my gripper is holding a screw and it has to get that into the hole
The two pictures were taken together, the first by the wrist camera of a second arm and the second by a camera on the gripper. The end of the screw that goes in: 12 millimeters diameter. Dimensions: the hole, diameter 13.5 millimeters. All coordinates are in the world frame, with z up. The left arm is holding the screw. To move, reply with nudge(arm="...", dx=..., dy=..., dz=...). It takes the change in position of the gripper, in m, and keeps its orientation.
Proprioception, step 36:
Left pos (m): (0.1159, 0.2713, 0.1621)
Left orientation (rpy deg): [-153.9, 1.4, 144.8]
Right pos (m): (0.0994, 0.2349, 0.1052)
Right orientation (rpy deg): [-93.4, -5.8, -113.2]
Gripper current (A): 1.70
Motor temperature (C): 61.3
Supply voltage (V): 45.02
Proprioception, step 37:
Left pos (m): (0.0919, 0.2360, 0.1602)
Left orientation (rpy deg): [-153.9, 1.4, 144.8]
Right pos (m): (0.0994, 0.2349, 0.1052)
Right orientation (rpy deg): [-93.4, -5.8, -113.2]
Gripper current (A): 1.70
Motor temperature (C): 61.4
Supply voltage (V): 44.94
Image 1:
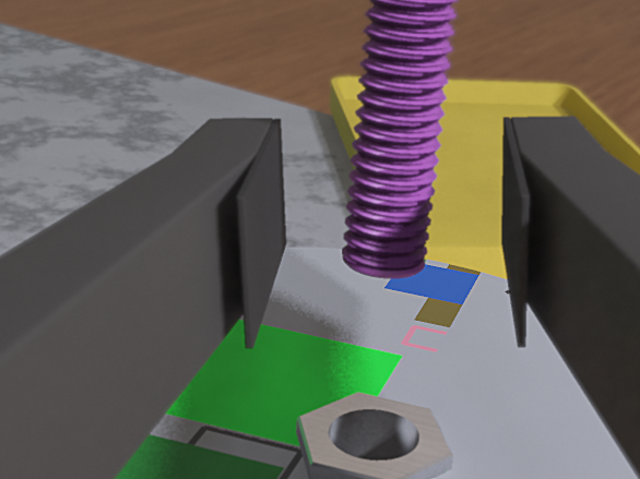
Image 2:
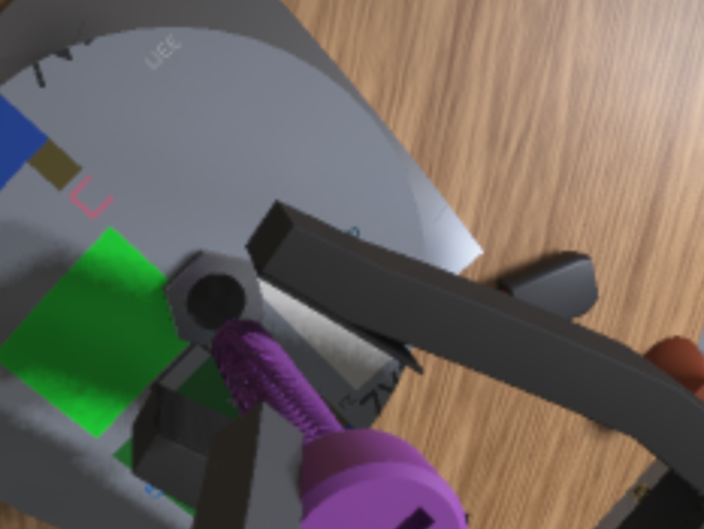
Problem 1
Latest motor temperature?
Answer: 61.4 C
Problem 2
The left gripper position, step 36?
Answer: (0.1159, 0.2713, 0.1621)
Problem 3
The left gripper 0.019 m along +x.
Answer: nudge(arm="left", dx=0.0190, dy=0.0000, dz=0.0000)
